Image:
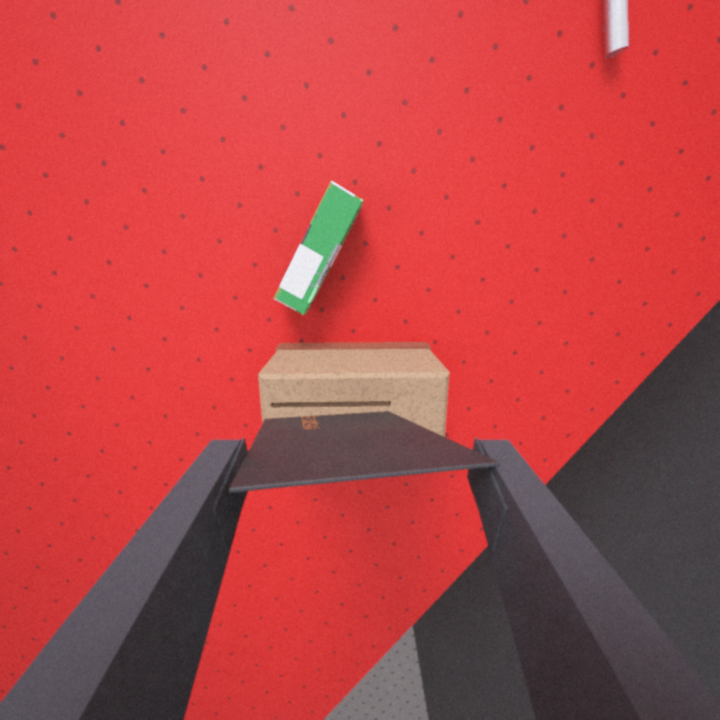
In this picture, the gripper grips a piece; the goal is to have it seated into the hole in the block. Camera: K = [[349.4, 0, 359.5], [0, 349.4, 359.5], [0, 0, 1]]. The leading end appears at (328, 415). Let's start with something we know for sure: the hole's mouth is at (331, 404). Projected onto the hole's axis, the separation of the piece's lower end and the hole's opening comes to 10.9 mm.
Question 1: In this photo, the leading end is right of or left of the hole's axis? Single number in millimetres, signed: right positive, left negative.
-0.3

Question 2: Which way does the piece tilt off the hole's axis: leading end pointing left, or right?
left

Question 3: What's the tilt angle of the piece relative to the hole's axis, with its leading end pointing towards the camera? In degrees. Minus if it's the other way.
-18

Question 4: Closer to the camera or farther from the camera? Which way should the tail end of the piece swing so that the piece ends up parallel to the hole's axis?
farther

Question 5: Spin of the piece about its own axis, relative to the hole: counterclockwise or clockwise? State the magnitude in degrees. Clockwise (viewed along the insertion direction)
0 degrees

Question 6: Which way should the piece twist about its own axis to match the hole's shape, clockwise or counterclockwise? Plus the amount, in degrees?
0 degrees

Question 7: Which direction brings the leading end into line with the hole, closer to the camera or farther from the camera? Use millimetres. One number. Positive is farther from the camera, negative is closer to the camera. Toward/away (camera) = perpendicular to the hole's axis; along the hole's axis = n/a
-0.6
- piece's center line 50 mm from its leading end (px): (346, 438)
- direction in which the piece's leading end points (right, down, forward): [-0.19, 0.02, 0.98]
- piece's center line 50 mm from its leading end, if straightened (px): (318, 486)
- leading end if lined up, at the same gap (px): (329, 414)
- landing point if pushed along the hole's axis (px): (330, 405)
